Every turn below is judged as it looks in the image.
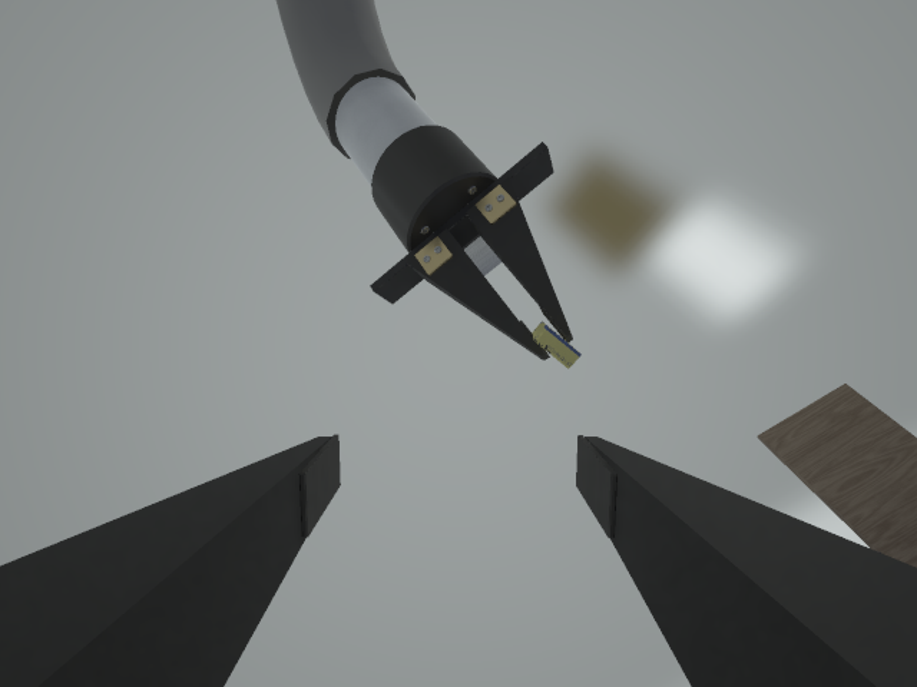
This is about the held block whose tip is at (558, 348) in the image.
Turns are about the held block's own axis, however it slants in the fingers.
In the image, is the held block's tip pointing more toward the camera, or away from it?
toward

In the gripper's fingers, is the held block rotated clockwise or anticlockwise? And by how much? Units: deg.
anticlockwise, 13°

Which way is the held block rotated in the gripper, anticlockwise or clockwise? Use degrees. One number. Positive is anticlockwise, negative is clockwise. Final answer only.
13
